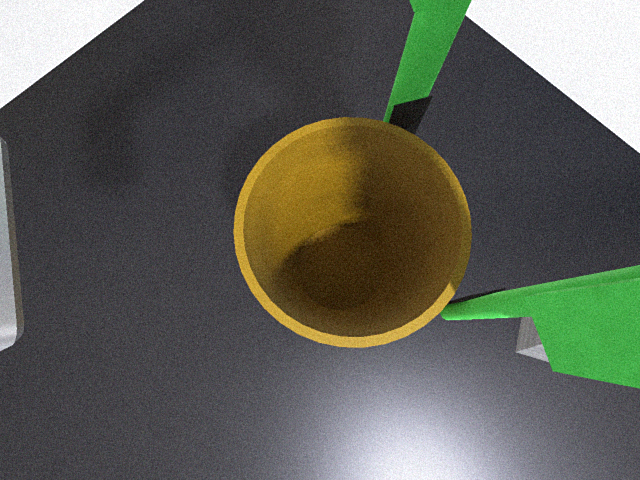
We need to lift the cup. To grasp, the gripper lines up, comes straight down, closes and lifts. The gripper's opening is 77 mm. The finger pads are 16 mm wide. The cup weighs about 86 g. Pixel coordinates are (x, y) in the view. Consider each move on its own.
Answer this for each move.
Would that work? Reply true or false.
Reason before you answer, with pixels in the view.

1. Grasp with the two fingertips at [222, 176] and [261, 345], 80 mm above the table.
Way in: clear.
The fingers overlap it by 29 mm from their tips.
They meet a corner or a slope.
That's too steep for friction to hold.
Answer: false

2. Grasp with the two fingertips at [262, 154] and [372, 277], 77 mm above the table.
Way in: clear.
The fingers overlap it by 31 mm from their tips.
Width at the pads: 4 mm
Once gripped, the pads press on it head-on.
Weight: about 86 g
Center of mass: [344, 253], 40 mm horizontally from the middle of where it's gripped
The pads can hold that.
Answer: true

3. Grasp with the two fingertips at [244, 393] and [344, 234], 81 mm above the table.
Way in: clear.
The fingers overlap it by 27 mm from their tips.
Width at the pads: 7 mm
Once gripped, the pads press on it about 10° from head-on.
Weight: about 86 g
Center of mass: [344, 253], 40 mm horizontally from the middle of where it's gripped
The pads can hold that.
Answer: true
